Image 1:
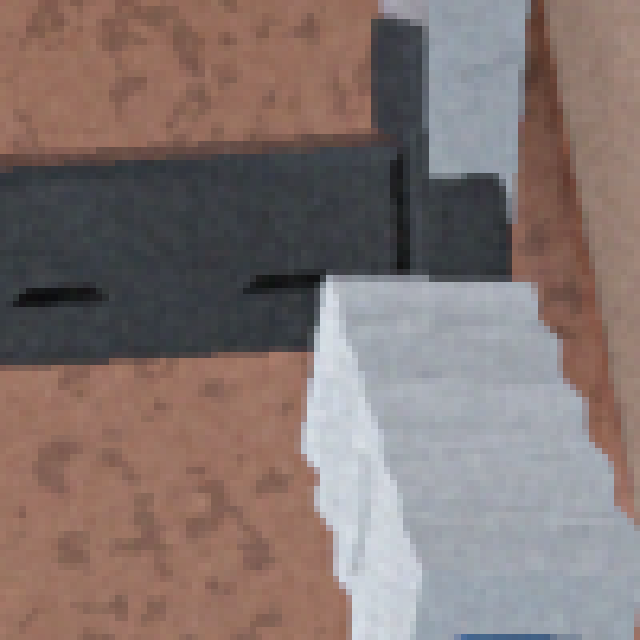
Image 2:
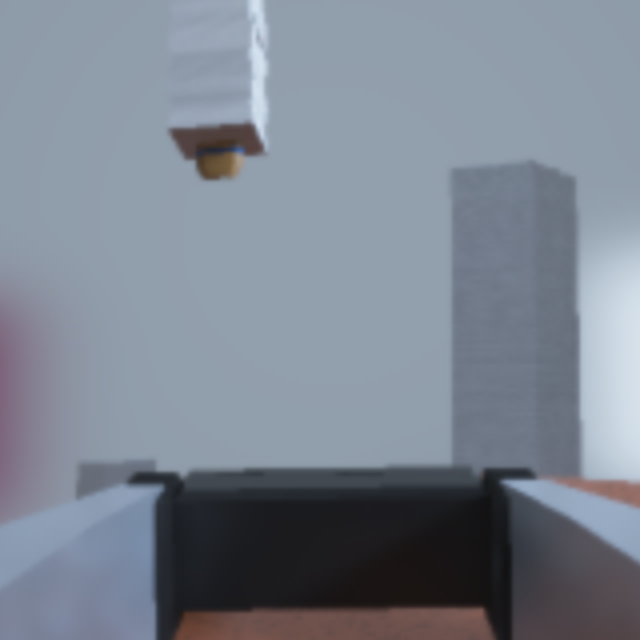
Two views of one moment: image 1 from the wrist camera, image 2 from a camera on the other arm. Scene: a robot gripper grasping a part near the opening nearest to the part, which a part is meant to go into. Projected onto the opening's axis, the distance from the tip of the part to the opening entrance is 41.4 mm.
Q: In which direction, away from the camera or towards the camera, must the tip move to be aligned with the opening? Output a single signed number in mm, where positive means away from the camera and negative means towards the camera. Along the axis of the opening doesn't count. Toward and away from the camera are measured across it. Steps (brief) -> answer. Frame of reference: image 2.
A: Tip at (219, 178), opening at (240, 475)
Gap along the axis ≈ 41.4 mm
Pushed straight in, it lands at (224, 478)
Its miss has a component of 2.5 px towards the camera
Scale that way ≈ 1.63 px/mm
Offset = 2.5 / 1.63 = 1.5 mm
So: 1.5
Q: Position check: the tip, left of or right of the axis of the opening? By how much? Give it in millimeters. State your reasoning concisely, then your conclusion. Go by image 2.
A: Tip at (219, 178), opening at (240, 475)
Gap along the axis ≈ 41.4 mm
Pushed straight in, it lands at (224, 478)
Its miss has a component of 16.9 px left
Scale that way ≈ 7.24 px/mm
Offset = 16.9 / 7.24 = 2.3 mm
So: Left, 2.3 mm
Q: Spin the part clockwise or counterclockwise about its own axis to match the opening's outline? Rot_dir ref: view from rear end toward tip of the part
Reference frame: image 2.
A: Counterclockwise
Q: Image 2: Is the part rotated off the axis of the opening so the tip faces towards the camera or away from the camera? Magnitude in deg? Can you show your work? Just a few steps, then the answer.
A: If it were straight, the part would be seen about 91° from end-on
It's seen about 112° from end-on
Its rear end leans 112 - 91 = 21° away from the camera, so its tip points towards the camera
So: Towards, 21°
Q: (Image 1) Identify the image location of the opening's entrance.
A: (292, 282)
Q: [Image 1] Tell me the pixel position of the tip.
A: (401, 324)
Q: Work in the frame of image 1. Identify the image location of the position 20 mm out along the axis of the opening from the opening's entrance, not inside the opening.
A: (323, 314)
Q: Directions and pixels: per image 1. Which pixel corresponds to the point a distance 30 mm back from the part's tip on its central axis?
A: (494, 595)
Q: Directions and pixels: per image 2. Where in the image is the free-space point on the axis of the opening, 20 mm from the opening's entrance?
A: (238, 332)
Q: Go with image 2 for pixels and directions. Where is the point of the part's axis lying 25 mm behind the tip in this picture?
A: (218, 16)
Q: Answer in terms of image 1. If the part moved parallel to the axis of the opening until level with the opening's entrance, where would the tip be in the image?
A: (322, 256)
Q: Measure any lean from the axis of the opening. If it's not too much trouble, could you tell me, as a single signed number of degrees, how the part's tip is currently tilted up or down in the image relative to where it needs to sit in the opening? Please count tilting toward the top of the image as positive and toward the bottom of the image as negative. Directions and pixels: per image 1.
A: +21°
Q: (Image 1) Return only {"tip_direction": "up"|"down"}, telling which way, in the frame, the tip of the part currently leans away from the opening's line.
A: {"tip_direction": "up"}
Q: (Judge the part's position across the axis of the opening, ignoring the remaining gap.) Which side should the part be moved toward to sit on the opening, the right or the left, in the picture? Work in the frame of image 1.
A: left
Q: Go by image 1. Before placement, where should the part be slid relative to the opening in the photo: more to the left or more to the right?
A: It should be slid more to the left.
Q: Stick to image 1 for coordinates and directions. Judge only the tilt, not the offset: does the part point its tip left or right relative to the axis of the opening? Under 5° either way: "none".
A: none
